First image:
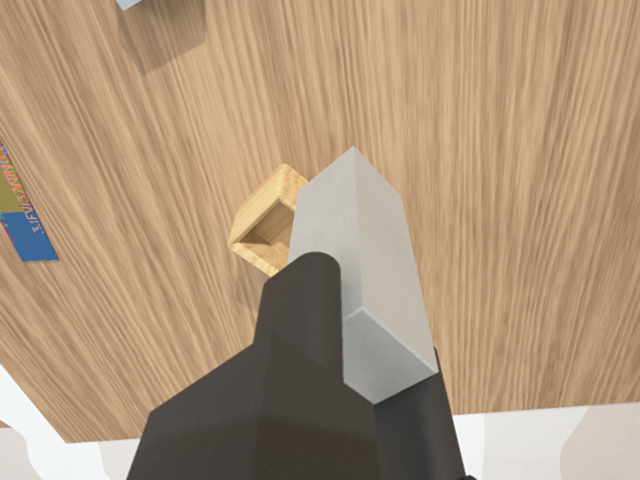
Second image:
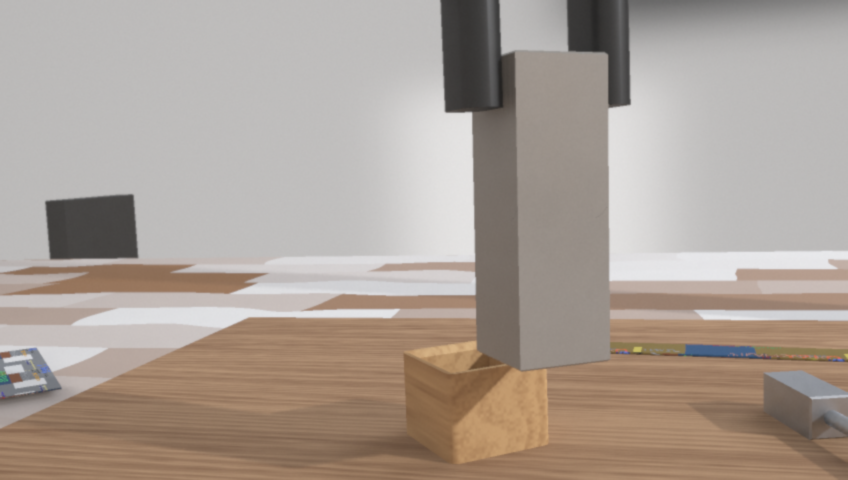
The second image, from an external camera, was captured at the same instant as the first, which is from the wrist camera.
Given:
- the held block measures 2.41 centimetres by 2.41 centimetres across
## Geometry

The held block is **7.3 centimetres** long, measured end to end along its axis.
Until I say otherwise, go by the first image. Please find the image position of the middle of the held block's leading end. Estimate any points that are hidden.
[349, 192]

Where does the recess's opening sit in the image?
[283, 244]

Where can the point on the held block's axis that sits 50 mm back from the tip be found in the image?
[352, 293]

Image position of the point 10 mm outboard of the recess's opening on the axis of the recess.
[281, 260]

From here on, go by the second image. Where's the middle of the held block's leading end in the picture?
[541, 356]

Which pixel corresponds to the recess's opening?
[472, 354]

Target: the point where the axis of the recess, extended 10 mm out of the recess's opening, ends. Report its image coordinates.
[471, 320]

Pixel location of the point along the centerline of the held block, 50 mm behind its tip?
[538, 153]

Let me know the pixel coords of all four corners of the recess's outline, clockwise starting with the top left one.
[415, 352], [488, 341], [532, 357], [454, 370]

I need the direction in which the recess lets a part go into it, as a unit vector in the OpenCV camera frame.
[0.04, 0.99, 0.09]

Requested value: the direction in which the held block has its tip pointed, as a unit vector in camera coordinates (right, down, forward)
[0.03, 1.00, 0.08]

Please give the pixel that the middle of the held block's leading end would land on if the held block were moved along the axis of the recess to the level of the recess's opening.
[541, 382]

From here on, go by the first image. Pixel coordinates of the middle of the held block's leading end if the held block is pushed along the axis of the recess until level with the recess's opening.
[348, 183]

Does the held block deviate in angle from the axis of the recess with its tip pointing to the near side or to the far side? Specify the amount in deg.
0°

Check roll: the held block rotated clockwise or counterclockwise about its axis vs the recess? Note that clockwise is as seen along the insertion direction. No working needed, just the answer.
clockwise

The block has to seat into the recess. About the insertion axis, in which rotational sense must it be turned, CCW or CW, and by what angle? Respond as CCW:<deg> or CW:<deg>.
CCW:4

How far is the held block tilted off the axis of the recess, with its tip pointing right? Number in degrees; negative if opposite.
1

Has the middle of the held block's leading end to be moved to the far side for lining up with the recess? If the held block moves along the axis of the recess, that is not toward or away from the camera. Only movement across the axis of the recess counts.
yes

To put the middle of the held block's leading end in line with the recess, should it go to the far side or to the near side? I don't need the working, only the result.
far side

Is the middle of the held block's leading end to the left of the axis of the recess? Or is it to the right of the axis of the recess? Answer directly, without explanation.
right

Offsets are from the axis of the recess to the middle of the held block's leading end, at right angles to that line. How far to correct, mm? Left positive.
22.3 mm
